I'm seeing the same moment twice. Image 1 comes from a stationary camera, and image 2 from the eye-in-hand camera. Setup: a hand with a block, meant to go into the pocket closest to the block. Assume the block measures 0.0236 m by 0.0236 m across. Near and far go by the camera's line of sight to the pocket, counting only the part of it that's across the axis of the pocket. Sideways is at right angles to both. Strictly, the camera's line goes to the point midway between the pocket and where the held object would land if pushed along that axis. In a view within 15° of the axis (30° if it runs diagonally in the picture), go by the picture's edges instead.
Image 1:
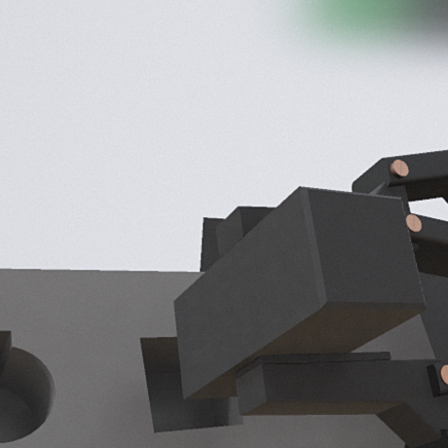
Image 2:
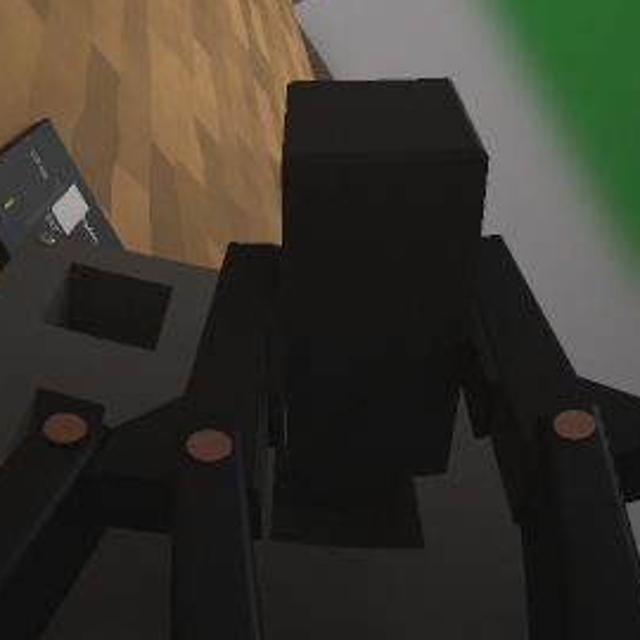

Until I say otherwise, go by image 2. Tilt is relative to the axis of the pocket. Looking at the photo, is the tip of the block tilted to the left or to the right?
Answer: To the right.
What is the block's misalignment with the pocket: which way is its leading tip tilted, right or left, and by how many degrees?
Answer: Right, 9 degrees
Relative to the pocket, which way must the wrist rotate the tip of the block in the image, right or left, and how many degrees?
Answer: Left, 9 degrees
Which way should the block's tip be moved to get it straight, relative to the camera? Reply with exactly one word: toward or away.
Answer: toward
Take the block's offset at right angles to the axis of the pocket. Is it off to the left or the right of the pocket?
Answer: left
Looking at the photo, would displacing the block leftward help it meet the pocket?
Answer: No
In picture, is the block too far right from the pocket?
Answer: No
